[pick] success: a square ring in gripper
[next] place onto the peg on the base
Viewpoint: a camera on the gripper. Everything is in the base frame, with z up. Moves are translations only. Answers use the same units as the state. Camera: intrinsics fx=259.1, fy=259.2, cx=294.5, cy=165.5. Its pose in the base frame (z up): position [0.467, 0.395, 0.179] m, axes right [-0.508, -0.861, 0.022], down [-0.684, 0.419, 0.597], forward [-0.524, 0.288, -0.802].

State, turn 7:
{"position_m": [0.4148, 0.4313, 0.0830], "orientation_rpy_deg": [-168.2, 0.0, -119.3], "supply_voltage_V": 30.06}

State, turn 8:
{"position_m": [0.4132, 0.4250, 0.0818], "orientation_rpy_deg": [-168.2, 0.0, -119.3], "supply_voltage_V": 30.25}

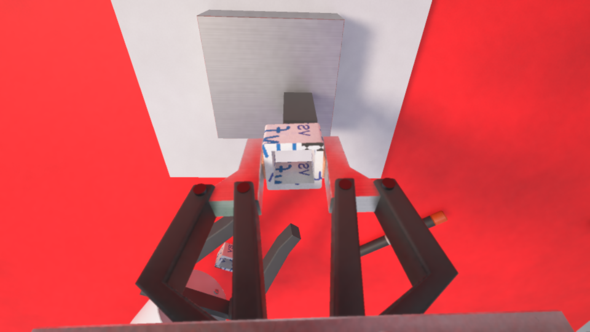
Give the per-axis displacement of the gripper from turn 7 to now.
[-0.0016, -0.0063, -0.0012]
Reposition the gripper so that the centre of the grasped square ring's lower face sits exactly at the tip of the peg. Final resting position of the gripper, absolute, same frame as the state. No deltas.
[0.4137, 0.4210, 0.0781]
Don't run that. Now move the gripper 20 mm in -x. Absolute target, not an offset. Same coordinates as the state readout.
[0.3932, 0.4250, 0.0818]
